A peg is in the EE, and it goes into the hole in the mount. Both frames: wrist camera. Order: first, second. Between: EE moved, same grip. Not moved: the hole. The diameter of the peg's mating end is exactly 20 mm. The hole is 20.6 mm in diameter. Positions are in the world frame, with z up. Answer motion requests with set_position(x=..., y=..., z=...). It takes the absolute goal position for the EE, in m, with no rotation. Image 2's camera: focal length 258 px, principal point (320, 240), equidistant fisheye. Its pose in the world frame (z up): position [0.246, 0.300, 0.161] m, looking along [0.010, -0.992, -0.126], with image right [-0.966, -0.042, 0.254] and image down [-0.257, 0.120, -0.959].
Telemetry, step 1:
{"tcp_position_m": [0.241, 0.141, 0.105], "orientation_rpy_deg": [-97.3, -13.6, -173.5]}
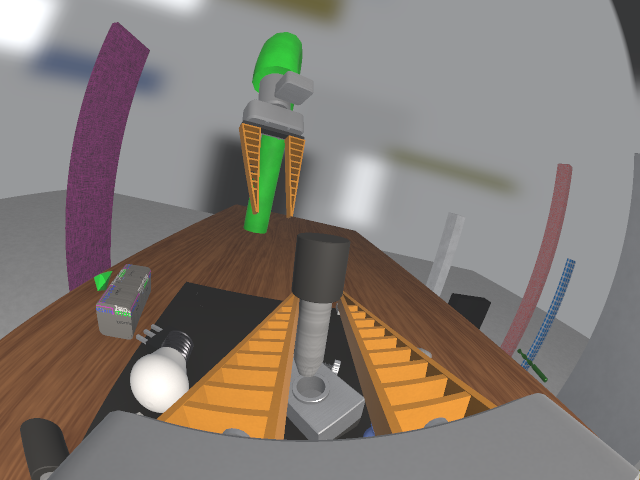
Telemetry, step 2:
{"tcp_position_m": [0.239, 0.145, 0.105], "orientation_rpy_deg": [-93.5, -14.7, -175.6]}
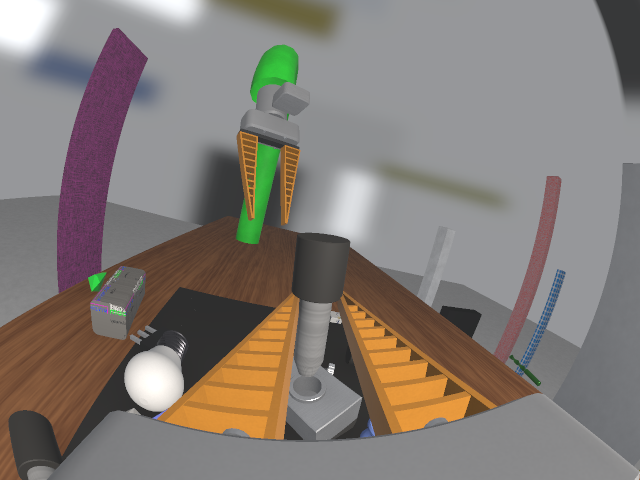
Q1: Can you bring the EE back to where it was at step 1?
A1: set_position(x=0.241, y=0.141, z=0.105)

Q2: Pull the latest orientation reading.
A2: [-93.5, -14.7, -175.6]

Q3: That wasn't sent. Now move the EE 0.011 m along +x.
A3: set_position(x=0.250, y=0.145, z=0.105)
